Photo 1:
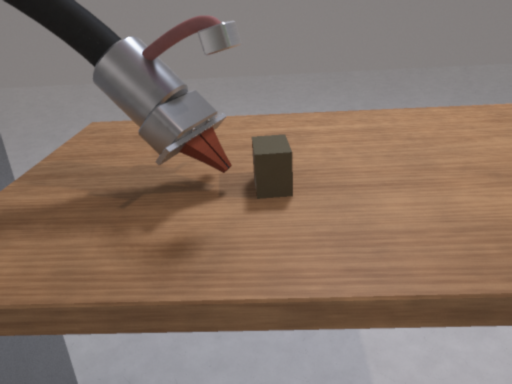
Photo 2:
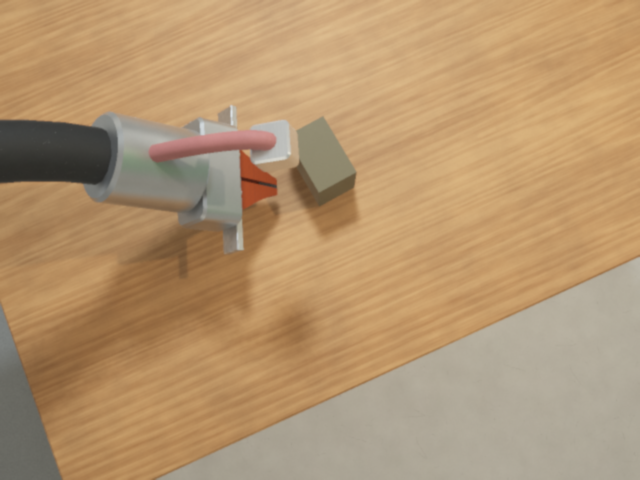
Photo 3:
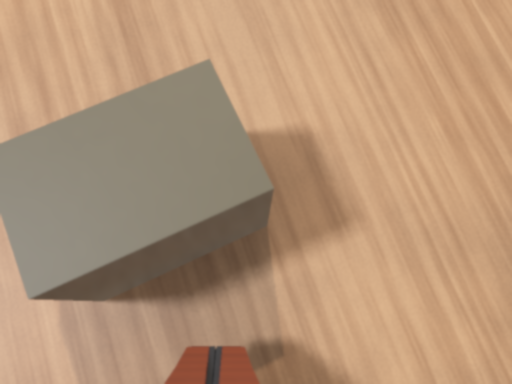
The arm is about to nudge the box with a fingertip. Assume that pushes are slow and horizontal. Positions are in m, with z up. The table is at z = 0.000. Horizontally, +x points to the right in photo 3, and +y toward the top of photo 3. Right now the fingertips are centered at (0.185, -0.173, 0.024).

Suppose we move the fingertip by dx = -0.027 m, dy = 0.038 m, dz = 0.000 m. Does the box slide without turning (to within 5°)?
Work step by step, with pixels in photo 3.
The push goes from (216, 350) to (127, 216).
In photo 3, it goes mostly up.
The center of mass is at (149, 195).
The push's line passes left of the center of mass.
Pushing up, left of the center of mass, turns it clockwise.
Answer: No.
